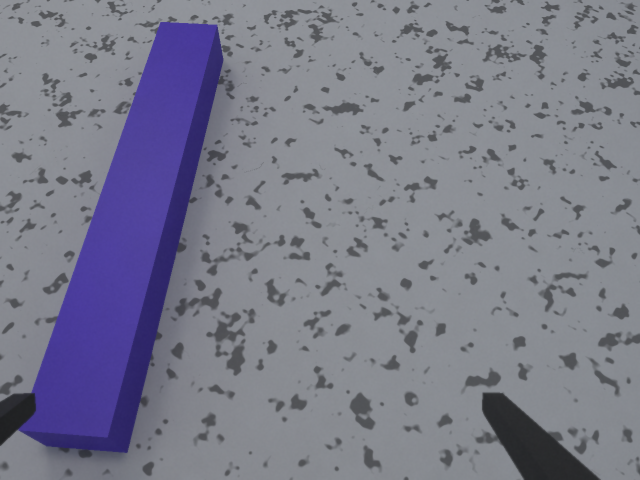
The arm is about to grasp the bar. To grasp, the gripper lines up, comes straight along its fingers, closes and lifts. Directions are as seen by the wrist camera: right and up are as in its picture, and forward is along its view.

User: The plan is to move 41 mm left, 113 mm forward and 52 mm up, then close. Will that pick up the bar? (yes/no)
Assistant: yes

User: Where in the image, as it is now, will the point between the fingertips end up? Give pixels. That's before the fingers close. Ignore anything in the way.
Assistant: (189, 201)

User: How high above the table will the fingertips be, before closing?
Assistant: 8 mm
